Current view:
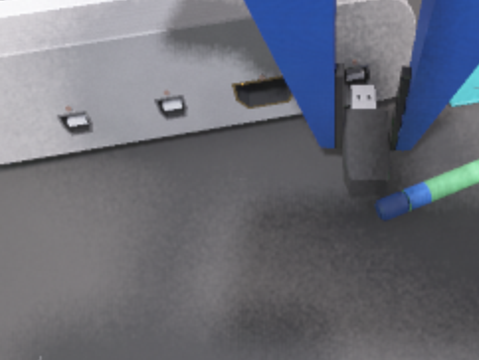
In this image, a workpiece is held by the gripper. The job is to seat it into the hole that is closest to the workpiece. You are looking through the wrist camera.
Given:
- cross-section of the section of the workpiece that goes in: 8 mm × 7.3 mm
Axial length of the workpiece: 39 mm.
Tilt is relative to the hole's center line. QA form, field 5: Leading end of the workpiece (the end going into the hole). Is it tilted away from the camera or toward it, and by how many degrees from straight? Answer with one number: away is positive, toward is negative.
-16°

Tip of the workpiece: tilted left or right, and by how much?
Right by 11°

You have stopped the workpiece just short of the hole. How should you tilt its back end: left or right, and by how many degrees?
Right, 11°
